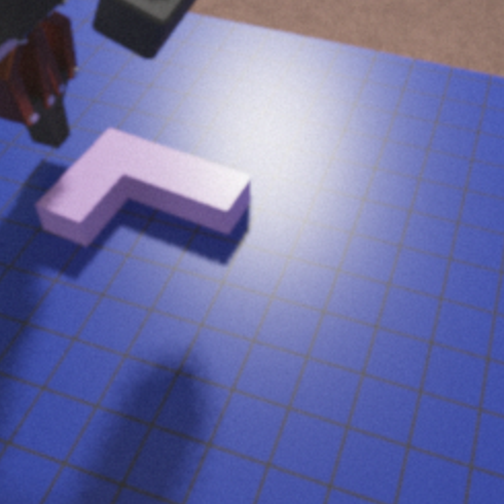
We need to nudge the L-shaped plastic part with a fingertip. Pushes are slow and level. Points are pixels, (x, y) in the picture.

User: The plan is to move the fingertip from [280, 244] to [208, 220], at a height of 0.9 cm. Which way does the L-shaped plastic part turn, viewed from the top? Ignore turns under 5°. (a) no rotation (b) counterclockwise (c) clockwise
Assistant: a
